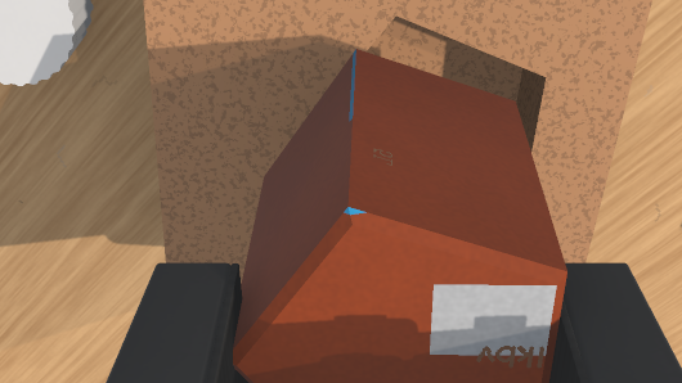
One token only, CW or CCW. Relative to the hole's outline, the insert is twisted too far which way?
CCW
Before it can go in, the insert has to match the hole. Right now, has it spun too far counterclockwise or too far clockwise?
counterclockwise
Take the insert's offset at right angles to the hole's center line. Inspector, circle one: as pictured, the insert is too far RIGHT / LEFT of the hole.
Left
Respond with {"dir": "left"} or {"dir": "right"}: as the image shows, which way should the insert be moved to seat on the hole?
{"dir": "right"}
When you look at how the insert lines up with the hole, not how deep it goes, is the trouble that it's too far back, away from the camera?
Yes
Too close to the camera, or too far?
Too far.
